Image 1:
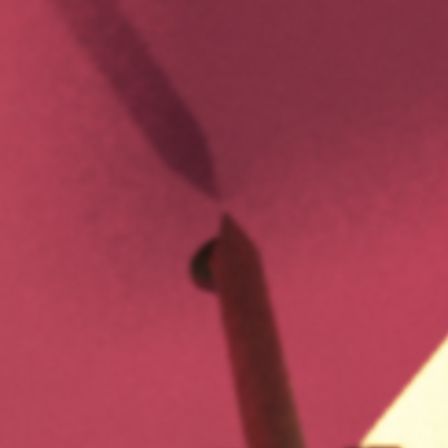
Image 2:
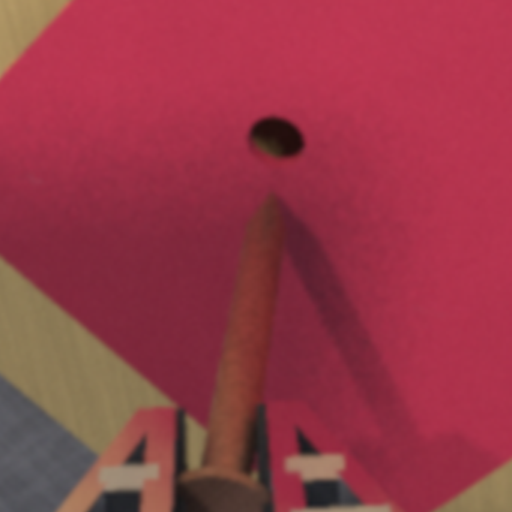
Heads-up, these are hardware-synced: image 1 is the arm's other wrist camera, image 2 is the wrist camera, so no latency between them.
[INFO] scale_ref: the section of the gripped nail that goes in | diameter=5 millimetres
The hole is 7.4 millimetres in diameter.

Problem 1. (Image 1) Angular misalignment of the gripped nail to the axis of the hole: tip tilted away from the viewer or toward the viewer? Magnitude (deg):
2.0° away

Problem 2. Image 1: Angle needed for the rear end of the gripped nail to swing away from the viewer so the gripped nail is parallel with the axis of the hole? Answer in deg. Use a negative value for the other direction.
2.0

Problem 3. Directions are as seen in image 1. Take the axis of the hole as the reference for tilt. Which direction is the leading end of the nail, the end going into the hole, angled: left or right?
right

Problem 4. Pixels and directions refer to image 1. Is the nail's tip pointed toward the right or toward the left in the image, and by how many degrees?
Toward the right, 5.7°

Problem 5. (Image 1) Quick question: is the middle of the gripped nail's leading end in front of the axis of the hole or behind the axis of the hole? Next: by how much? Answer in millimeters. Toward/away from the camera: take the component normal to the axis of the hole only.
7 mm in front

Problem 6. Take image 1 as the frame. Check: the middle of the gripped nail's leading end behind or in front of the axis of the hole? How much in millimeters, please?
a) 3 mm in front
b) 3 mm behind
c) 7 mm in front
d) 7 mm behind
c
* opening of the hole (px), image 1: (223, 264)
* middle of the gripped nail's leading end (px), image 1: (226, 214)
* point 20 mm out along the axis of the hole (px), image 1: (272, 397)
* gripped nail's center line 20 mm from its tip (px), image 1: (254, 347)
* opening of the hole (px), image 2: (275, 142)
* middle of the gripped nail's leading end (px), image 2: (272, 194)
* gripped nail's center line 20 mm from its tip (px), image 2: (254, 303)
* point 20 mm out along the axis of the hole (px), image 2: (239, 242)
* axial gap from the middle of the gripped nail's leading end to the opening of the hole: 1 mm
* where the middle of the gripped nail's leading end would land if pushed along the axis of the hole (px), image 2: (273, 189)
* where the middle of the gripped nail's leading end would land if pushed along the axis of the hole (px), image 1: (223, 208)
